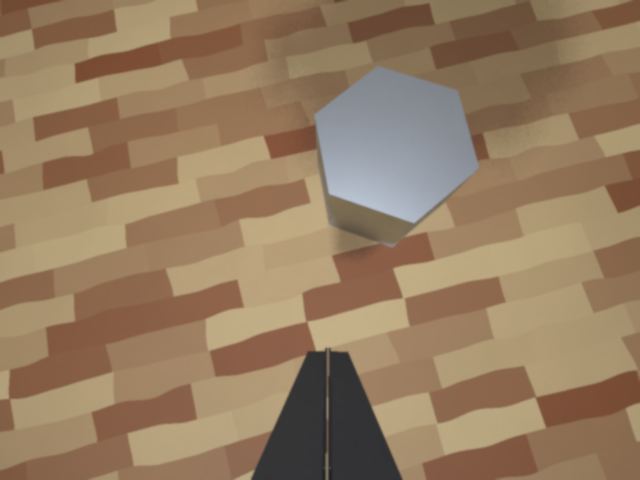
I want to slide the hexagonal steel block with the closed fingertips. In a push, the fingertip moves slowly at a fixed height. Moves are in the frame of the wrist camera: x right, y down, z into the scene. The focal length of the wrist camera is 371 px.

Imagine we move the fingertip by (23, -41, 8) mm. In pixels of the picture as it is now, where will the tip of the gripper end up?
(416, 198)

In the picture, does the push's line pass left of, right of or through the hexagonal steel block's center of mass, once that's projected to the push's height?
Right of it

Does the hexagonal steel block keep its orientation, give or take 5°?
No

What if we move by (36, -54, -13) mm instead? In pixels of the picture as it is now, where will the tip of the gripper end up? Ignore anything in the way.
(503, 122)

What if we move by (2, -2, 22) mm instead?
(332, 335)

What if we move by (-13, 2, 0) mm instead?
(275, 376)

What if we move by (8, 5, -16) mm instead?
(367, 419)
